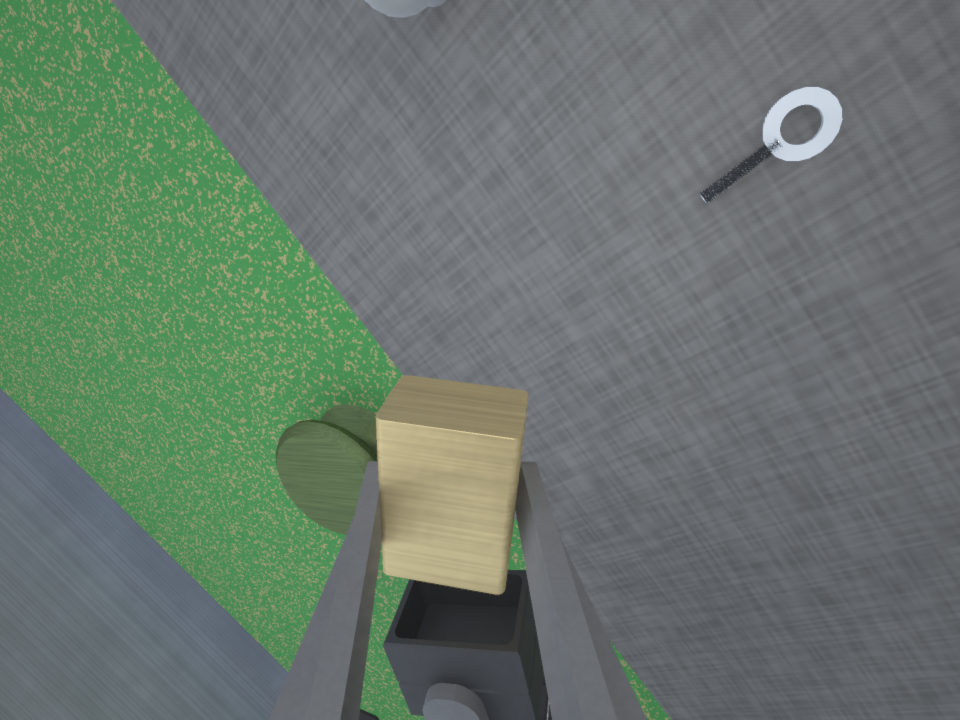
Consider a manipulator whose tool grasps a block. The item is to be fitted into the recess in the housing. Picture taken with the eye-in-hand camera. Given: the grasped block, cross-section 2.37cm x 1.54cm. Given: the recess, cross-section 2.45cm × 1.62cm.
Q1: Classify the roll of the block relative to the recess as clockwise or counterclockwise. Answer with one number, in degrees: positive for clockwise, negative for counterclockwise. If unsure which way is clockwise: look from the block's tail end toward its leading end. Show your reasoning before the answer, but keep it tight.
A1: Across its leading end, its midline runs from (393, 543) to (508, 562)
Matched to the recess, that would run from (394, 541) to (508, 565)
So it's rolled about 3° counterclockwise
Final answer: -3
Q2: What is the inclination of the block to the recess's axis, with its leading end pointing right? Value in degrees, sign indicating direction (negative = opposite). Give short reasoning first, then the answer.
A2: Leading end at (450, 553)
30 mm back along its center line: (455, 429)
If it were straight, that would be at (413, 427)
The difference has a component of 38.9 px right
At about 5.74 px/mm, that's 38.9 / 5.74 = 6.8 mm
Its tail end leans asin(6.8 / 30) = 13° that way, so its leading end points left
Final answer: -13
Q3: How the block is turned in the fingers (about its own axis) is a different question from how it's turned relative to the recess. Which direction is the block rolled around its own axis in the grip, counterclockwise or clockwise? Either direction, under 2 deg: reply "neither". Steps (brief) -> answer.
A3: Across its leading end, its midline runs from (393, 543) to (508, 562)
Square in the fingers, that would run from (390, 554) to (508, 551)
So it's rolled about 13° clockwise
Final answer: Clockwise
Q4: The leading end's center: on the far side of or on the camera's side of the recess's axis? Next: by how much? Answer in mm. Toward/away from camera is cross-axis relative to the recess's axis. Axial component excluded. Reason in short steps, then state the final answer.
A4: Leading end at (450, 553), recess at (460, 604)
Gap along the axis ≈ 12.0 mm
Pushed straight in, it lands at (462, 595)
Its miss has a component of 8.3 px away from the camera
Scale that way ≈ 3.91 px/mm
Offset = 8.3 / 3.91 = 2.1 mm
Final answer: Far side, 2.1 mm
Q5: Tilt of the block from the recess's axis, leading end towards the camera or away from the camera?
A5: Away
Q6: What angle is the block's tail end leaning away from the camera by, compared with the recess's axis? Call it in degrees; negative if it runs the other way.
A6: -7
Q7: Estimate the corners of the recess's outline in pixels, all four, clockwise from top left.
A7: (417, 571), (523, 574), (512, 645), (392, 637)
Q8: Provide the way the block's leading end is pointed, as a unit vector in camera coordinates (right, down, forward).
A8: [-0.06, 0.89, 0.45]
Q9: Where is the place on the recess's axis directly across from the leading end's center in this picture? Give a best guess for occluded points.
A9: (447, 562)
